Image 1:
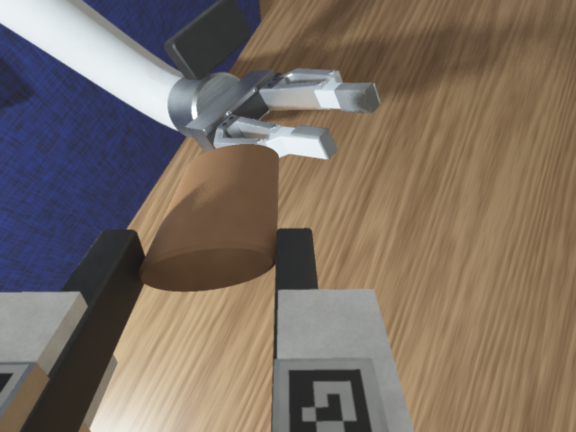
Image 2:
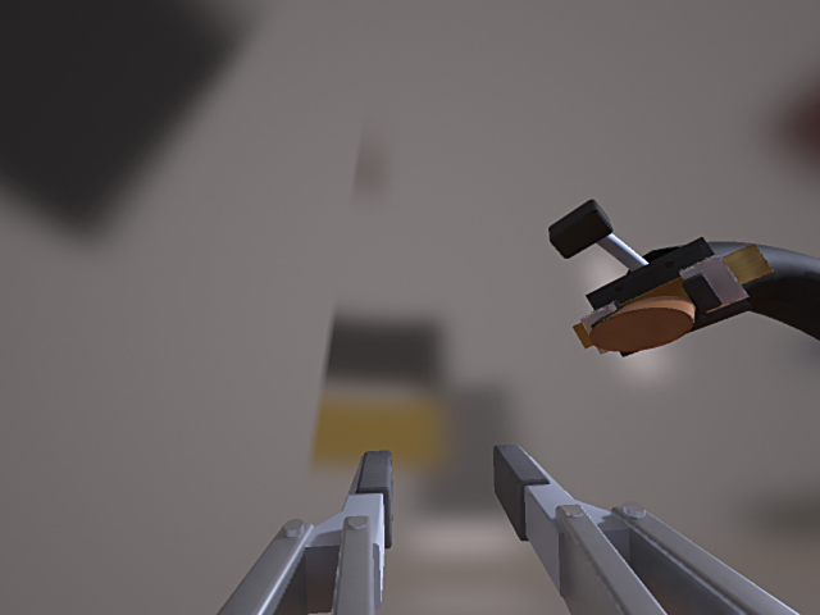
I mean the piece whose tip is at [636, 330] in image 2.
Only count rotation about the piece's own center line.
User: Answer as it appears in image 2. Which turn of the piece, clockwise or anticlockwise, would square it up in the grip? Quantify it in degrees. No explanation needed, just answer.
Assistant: anticlockwise, 12°
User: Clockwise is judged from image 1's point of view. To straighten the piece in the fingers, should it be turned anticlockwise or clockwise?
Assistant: clockwise
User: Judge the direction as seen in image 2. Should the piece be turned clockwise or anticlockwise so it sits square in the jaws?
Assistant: anticlockwise
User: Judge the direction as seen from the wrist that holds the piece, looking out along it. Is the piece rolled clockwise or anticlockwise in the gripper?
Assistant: anticlockwise
